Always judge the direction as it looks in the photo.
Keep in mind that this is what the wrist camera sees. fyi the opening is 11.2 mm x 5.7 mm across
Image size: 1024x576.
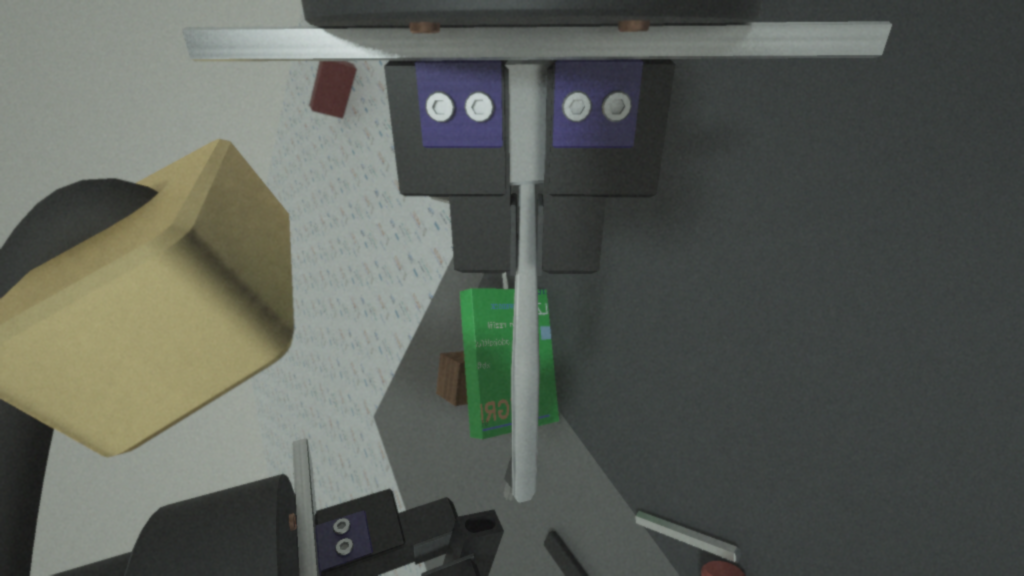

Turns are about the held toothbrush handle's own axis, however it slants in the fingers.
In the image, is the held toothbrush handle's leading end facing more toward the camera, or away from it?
away
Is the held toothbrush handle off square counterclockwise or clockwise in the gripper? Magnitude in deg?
counterclockwise, 17°
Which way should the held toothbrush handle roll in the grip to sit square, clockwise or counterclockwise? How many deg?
clockwise, 17°
